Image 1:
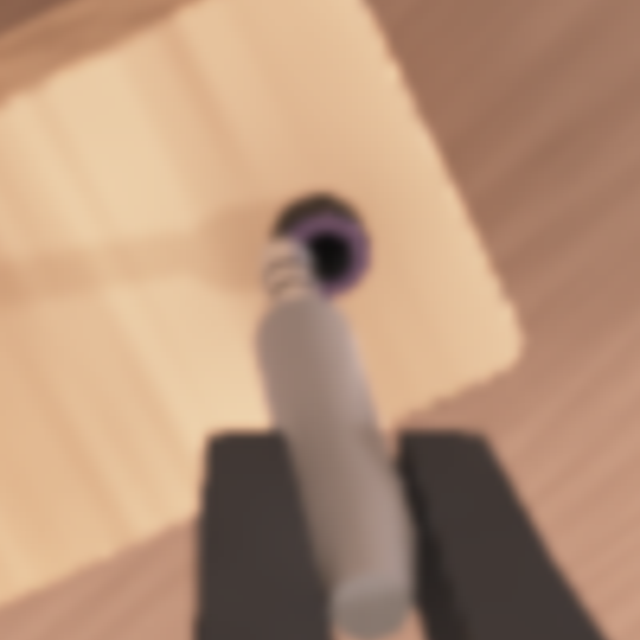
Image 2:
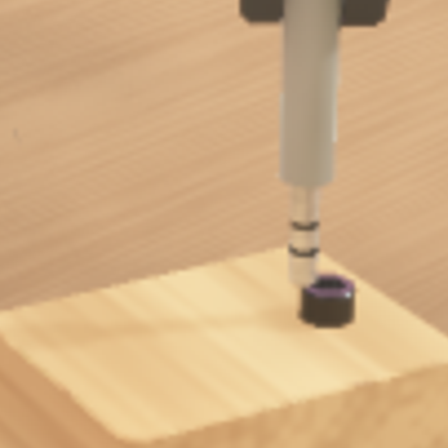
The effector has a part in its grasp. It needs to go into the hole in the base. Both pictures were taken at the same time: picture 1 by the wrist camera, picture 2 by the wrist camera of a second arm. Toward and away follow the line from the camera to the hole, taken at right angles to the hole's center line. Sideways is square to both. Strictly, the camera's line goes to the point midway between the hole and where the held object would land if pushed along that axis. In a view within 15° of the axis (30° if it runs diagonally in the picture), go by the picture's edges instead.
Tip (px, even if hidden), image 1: (282, 258)
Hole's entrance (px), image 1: (325, 258)
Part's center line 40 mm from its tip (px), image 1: (351, 533)
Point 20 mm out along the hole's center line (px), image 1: (370, 369)
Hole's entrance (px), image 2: (328, 284)
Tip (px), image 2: (302, 282)
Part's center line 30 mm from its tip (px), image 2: (310, 46)
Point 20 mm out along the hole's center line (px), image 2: (338, 127)
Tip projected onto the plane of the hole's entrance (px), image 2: (302, 284)
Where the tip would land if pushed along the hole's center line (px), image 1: (281, 257)
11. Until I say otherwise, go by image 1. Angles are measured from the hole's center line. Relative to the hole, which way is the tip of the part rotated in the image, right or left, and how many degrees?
Right, 2 degrees
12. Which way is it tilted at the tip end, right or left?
right
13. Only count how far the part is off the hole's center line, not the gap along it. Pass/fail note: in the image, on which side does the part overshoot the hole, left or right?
Left
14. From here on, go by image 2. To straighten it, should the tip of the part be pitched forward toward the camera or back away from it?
The tip should be pitched forward toward the camera.
